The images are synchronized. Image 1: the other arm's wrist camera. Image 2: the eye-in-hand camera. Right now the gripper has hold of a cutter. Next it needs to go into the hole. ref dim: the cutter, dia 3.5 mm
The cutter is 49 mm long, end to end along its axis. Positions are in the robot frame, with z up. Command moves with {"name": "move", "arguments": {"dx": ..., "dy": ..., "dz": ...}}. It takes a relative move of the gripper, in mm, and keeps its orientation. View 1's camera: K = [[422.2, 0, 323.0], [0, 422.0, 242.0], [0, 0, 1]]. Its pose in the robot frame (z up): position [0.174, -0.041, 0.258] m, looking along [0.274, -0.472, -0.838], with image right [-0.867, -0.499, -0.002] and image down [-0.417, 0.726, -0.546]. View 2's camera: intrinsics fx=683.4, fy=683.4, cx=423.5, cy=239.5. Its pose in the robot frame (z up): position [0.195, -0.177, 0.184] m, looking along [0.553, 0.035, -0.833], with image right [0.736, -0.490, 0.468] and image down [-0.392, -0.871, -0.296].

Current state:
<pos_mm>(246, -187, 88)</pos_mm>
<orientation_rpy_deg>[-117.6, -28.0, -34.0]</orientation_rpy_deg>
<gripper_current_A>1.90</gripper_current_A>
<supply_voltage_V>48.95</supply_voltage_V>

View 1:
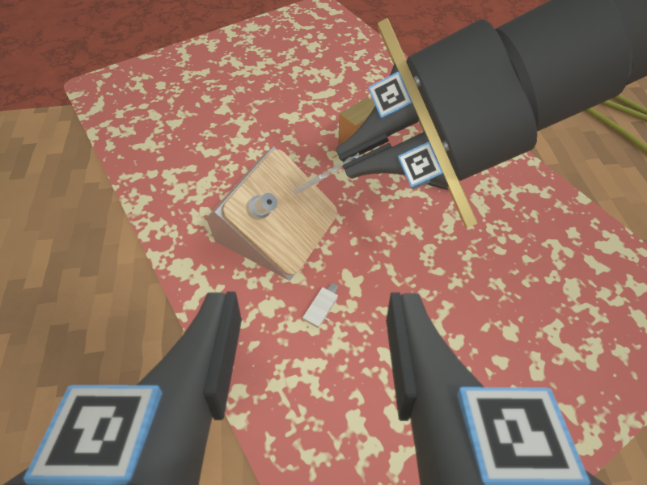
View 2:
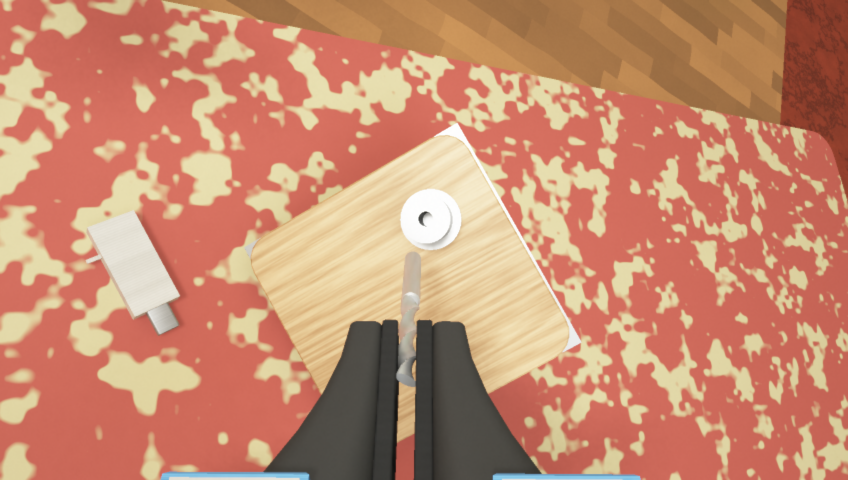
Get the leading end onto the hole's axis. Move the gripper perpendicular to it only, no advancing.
{"name": "move", "arguments": {"dx": 4, "dy": 7, "dz": 3}}

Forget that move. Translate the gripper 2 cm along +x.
{"name": "move", "arguments": {"dx": 20, "dy": 0, "dz": 0}}
